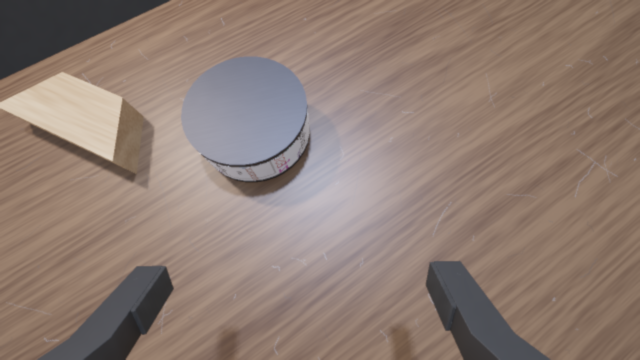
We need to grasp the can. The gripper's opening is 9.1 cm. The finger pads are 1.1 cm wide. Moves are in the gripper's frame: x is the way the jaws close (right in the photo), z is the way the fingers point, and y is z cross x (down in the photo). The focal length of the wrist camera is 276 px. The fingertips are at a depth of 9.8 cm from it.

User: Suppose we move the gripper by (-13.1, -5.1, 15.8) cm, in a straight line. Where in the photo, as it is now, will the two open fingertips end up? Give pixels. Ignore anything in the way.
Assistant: (88, 83) and (201, 80)

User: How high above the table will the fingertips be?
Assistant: 1.5 cm

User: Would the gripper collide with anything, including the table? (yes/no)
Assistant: yes

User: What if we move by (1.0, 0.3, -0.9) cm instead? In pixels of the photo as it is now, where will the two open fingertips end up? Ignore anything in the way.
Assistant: (187, 304) and (465, 300)

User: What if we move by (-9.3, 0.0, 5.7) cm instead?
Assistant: (53, 201) and (218, 198)

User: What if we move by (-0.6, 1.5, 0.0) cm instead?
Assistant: (164, 306) and (404, 302)

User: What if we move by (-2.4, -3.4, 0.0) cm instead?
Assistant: (64, 196) and (363, 190)

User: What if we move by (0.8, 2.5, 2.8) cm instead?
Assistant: (228, 271) and (416, 268)

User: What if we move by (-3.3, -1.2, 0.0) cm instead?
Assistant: (65, 252) and (333, 247)

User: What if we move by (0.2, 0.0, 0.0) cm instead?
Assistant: (175, 277) and (432, 273)

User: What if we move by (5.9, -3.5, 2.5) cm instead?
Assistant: (332, 155) and (575, 150)
